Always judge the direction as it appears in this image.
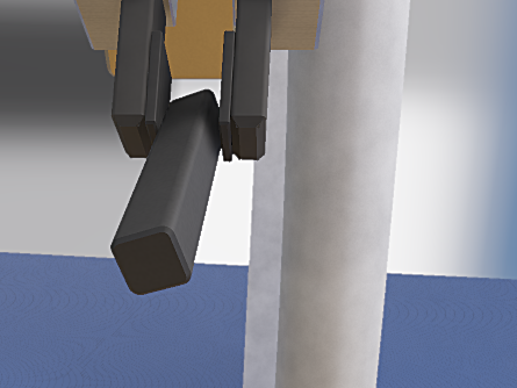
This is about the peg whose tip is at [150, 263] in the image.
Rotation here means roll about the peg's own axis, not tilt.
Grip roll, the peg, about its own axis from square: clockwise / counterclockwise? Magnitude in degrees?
19° counterclockwise
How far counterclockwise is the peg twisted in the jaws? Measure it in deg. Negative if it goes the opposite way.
19
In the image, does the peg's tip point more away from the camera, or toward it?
toward
